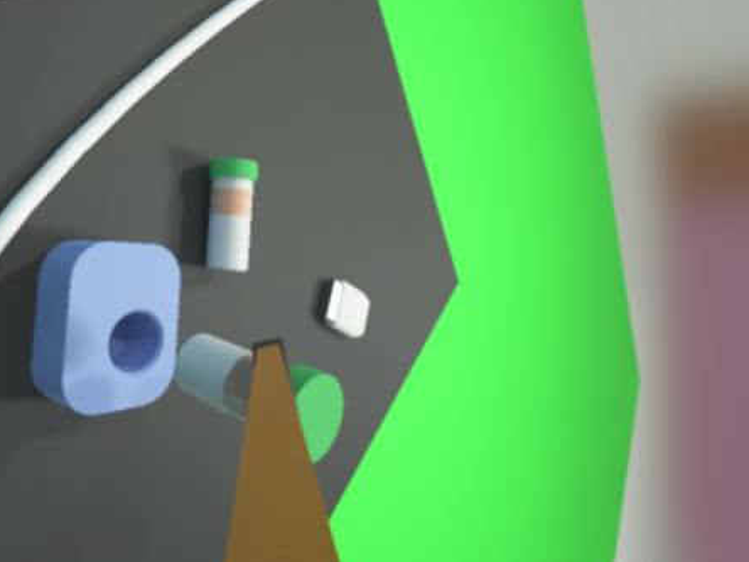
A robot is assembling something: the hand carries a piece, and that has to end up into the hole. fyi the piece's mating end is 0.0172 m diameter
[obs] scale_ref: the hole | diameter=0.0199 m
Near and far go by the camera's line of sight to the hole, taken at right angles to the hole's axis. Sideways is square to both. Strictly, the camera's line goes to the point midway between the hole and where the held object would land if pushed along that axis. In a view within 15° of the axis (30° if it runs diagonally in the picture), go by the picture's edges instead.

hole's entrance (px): (136, 342)
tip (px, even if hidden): (196, 361)
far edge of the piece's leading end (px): (214, 366)
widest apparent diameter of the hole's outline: 63 px
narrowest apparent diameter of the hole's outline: 49 px
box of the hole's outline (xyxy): [109, 312, 161, 373]
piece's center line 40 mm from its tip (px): (298, 410)
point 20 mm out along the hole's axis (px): (173, 353)
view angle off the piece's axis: 42.5 degrees

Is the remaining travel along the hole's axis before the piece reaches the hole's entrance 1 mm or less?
no
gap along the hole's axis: 25.2 mm
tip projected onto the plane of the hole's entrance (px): (147, 348)
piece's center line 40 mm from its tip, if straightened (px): (302, 392)
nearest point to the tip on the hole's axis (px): (184, 356)

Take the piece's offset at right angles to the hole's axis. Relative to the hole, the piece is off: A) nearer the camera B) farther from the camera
B

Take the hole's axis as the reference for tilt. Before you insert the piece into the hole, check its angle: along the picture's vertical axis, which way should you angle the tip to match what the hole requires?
Down

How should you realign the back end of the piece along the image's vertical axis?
Tilt it up

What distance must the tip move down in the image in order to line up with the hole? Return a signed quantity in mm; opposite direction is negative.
-0.7

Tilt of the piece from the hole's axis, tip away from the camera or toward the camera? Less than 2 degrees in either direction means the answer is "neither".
neither
